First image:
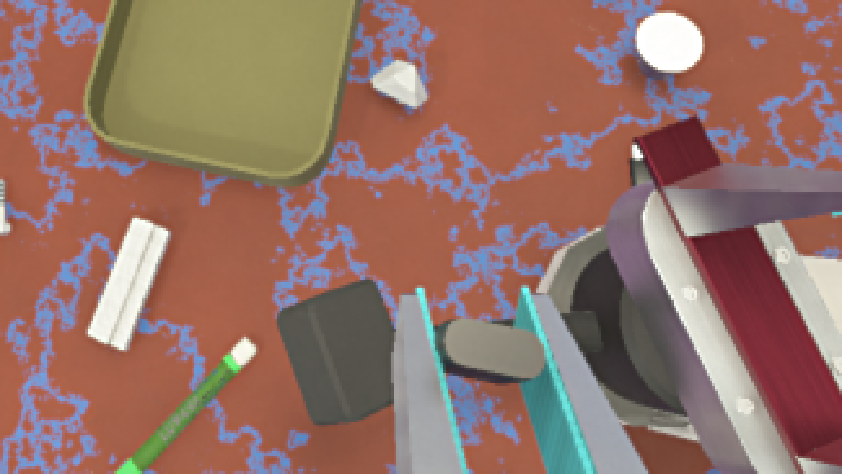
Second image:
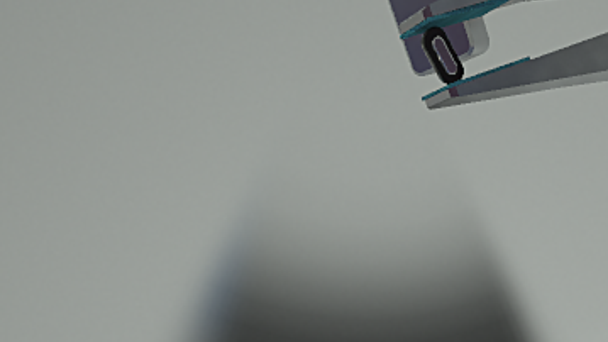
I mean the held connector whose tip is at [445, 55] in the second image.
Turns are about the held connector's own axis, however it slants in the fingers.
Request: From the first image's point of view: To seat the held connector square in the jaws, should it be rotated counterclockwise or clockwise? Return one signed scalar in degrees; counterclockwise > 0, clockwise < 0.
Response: 12
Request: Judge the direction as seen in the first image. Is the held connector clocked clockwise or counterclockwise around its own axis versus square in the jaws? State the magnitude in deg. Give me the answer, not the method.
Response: clockwise, 12 degrees
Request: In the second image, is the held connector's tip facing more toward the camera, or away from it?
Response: toward
